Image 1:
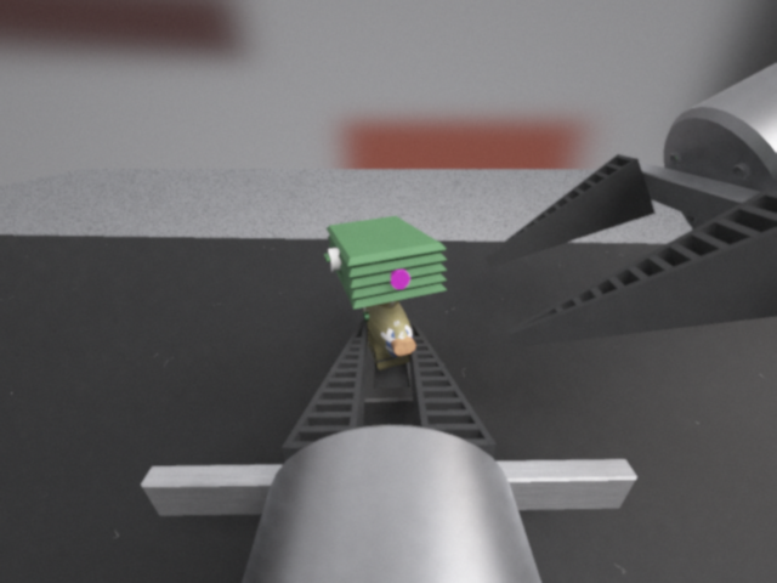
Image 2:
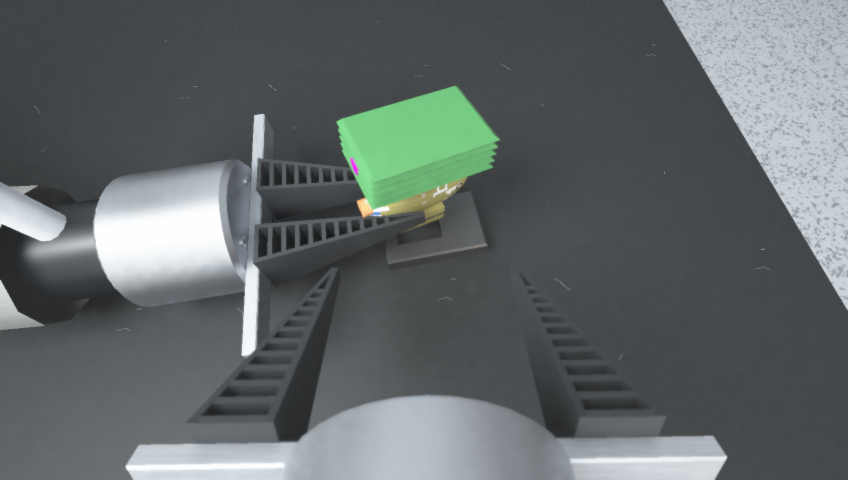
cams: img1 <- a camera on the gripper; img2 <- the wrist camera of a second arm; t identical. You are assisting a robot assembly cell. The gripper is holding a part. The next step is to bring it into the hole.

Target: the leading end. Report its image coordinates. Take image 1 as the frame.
(388, 353)

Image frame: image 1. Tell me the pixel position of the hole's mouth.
(391, 370)

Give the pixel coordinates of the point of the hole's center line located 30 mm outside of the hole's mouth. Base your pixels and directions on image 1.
(390, 322)

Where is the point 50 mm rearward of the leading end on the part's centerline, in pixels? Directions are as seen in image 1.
(379, 260)

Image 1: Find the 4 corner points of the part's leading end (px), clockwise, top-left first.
(368, 345), (395, 339), (409, 362), (379, 369)

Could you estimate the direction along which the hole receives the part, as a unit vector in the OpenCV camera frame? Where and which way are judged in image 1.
[0.01, 0.87, 0.49]

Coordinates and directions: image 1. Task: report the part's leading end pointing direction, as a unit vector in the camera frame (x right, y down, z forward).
[0.07, 0.91, 0.42]

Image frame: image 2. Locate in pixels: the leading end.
(415, 214)

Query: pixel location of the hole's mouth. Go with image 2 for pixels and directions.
(417, 227)

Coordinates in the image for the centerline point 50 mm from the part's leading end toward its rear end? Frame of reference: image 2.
(417, 148)

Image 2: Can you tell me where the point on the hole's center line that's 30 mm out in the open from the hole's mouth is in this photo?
(414, 197)

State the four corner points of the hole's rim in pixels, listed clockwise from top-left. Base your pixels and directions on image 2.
(393, 218), (436, 210), (442, 236), (398, 244)

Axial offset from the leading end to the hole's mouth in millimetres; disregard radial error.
11.5 mm

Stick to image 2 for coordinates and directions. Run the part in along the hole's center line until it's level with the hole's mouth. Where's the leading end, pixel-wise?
(416, 225)

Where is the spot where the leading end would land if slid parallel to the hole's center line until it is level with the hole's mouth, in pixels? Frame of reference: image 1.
(388, 370)

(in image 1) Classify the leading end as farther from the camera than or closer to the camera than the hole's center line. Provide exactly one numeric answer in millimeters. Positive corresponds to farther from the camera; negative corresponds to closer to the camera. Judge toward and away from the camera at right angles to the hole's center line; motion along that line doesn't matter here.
-0.4

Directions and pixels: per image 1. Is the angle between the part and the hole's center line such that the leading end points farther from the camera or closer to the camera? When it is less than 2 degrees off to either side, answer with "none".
closer

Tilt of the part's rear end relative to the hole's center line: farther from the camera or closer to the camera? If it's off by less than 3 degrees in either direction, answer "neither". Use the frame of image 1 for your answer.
farther

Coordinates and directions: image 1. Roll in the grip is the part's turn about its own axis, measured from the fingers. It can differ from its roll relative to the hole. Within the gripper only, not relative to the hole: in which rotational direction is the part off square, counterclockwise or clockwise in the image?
Counterclockwise

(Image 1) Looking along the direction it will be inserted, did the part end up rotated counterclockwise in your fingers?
Yes

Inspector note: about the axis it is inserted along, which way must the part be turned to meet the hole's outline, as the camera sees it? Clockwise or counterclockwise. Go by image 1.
clockwise

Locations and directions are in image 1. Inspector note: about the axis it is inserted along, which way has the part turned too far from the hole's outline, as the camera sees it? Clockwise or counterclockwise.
counterclockwise

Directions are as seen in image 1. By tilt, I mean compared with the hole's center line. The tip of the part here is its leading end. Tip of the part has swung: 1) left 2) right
2

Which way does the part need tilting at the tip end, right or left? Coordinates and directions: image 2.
Right

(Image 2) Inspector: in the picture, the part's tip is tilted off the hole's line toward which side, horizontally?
Left

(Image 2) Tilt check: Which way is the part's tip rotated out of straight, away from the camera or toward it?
The tip is rotated 3.9° toward the camera.

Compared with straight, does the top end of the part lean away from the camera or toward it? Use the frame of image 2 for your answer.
away
